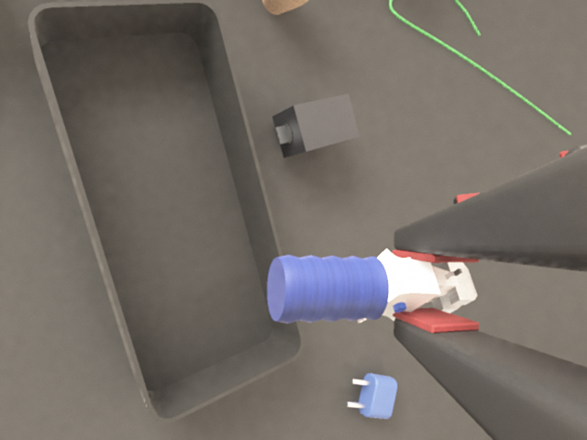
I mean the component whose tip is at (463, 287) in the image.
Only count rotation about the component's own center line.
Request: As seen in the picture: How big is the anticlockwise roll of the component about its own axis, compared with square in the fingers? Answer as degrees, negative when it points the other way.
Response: 29

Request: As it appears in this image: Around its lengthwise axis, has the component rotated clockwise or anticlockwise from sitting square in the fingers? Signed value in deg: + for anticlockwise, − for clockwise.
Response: 29

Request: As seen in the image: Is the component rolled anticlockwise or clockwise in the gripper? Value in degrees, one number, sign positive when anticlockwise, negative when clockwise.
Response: 29

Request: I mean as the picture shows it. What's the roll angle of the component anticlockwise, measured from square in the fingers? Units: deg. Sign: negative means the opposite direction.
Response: 29

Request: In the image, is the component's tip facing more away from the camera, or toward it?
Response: away
